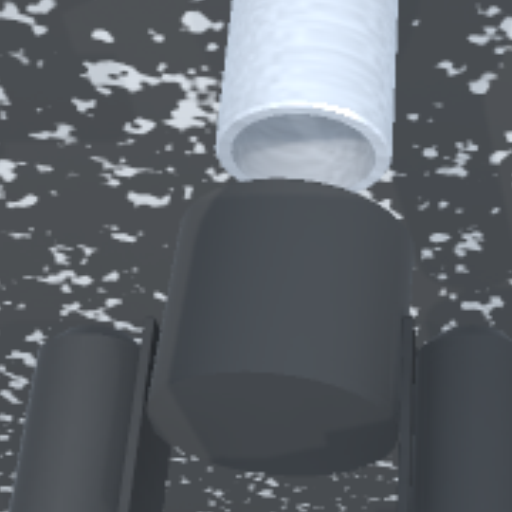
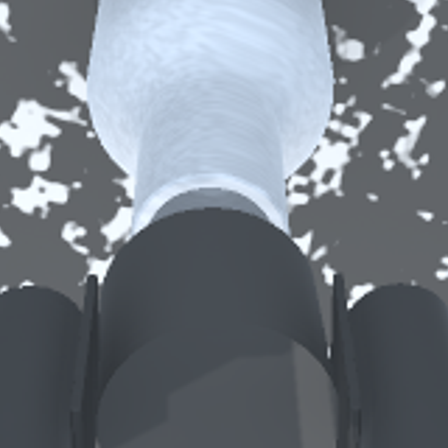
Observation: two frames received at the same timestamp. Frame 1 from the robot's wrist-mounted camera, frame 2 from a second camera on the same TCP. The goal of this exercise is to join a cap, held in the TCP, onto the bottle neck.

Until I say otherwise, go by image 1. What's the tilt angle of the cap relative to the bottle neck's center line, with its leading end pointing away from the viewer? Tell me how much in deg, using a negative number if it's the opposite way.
-1
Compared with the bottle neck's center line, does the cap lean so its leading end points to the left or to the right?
right
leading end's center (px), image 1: [298, 239]
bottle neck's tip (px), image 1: [303, 155]
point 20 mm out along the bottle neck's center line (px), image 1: [284, 390]
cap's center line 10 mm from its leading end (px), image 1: [281, 360]
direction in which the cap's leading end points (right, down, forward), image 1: [0.05, -0.83, 0.56]
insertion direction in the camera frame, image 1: [0.00, -0.82, 0.57]
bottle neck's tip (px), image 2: [210, 244]
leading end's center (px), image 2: [208, 299]
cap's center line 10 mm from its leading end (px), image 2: [214, 377]
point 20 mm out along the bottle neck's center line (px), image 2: [209, 397]
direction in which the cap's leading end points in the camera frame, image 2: [-0.06, -0.36, 0.93]
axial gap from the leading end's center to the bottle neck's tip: 7.7 mm
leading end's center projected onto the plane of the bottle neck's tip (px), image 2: [208, 245]
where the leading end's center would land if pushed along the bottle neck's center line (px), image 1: [305, 154]
